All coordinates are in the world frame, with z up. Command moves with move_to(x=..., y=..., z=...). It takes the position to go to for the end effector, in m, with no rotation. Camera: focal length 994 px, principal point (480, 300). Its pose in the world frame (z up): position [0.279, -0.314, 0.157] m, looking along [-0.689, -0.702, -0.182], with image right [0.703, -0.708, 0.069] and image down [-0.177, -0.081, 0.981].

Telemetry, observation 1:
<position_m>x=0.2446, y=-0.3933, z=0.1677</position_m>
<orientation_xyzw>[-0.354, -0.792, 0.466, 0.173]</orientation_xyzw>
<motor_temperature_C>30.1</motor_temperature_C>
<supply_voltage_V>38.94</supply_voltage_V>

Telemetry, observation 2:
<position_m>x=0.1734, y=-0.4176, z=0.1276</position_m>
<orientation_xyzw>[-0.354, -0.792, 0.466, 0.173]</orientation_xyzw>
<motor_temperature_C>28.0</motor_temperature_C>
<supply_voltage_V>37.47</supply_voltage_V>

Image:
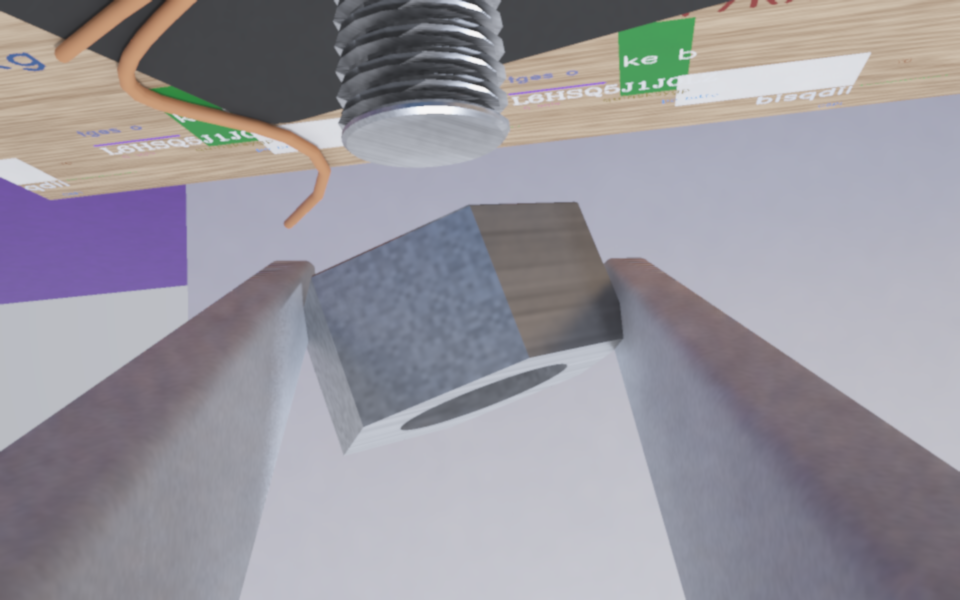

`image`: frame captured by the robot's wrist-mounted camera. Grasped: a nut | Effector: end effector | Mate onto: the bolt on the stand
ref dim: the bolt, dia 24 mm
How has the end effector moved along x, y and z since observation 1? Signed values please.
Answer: x=-0.0712, y=-0.0243, z=-0.0401
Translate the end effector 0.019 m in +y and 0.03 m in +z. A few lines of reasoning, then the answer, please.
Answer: Now at x=0.1734, y=-0.4176, z=0.1276
Move by x=0.0000, y=0.0190, z=0.0300
x: 0.1734 + 0.0000 = 0.1734
y: -0.4176 + 0.0190 = -0.3986
z: 0.1276 + 0.0300 = 0.1576
=> move_to(x=0.1734, y=-0.3986, z=0.1576)
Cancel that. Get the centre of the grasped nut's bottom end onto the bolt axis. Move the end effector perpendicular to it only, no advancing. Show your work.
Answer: Now at x=0.1734, y=-0.4176, z=0.1276
Move by x=0.0052, y=0.0050, z=0.0000
x: 0.1734 + 0.0052 = 0.1786
y: -0.4176 + 0.0050 = -0.4126
z: 0.1276 + 0.0000 = 0.1276
=> move_to(x=0.1786, y=-0.4126, z=0.1276)
